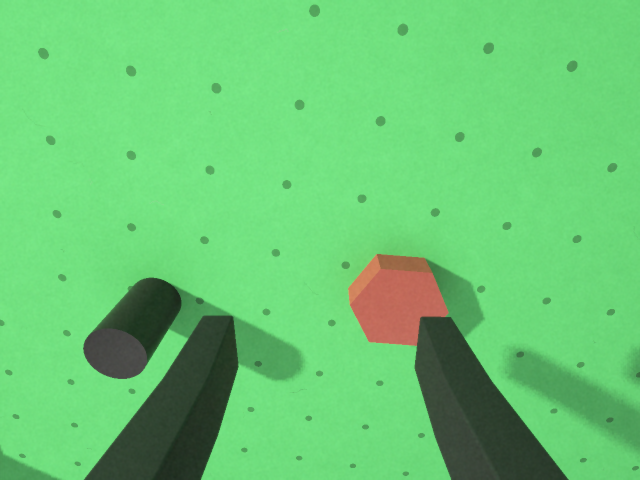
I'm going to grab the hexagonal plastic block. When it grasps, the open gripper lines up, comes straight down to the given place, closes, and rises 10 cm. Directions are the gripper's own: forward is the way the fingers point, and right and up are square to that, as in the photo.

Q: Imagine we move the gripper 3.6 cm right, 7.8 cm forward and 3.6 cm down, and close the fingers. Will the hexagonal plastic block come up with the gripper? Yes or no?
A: Yes

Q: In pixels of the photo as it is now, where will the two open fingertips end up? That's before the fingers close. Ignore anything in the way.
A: [343, 303] and [447, 303]

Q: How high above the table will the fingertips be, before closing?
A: 0.7 cm
